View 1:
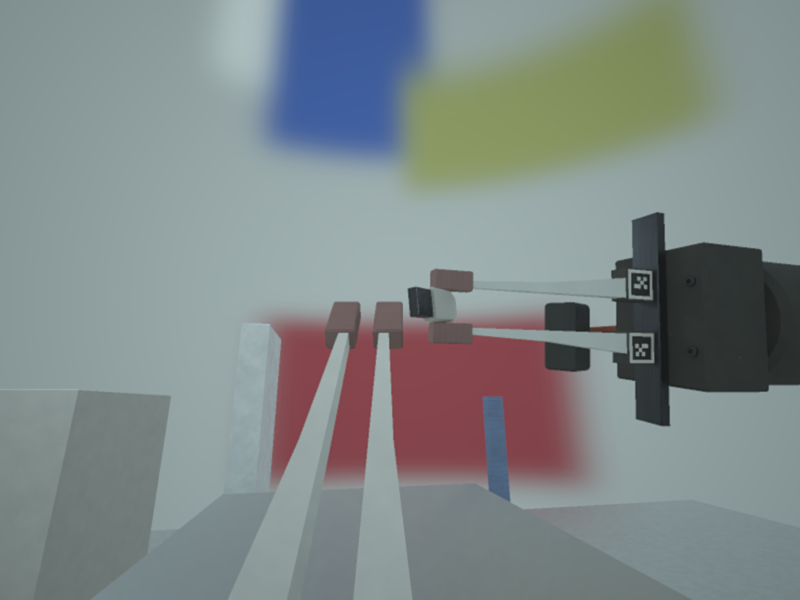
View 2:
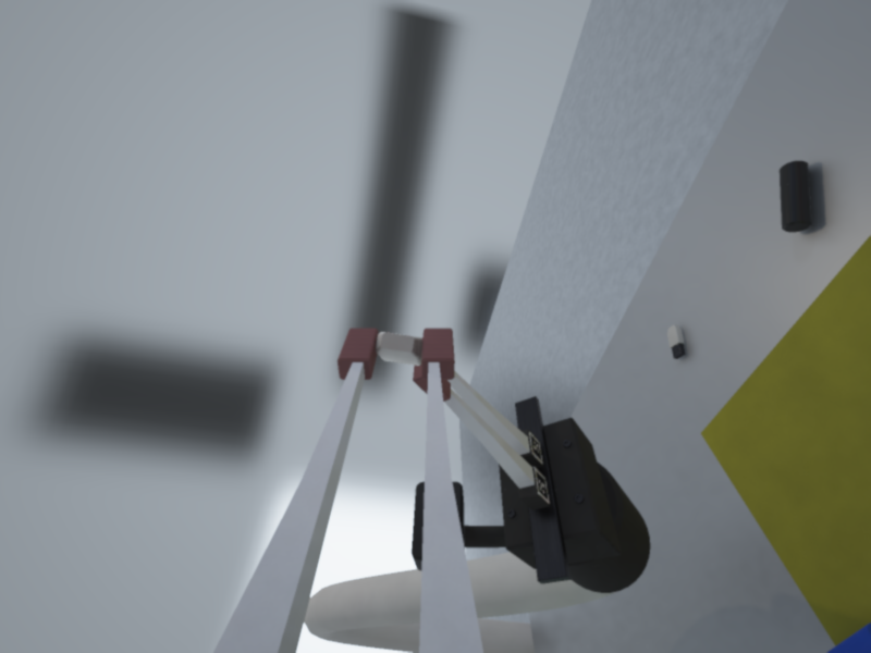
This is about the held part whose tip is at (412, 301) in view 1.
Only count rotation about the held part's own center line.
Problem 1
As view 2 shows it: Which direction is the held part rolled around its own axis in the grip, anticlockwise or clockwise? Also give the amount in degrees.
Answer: Clockwise, 8 degrees
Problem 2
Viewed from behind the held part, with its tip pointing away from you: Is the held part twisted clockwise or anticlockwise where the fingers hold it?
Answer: Clockwise
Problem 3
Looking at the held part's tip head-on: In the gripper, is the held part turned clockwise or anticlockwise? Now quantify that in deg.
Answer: Anticlockwise, 8 degrees
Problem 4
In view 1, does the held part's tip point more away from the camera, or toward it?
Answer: Toward
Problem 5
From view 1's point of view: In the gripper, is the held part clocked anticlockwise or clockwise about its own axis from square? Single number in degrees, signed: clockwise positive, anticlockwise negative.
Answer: -8
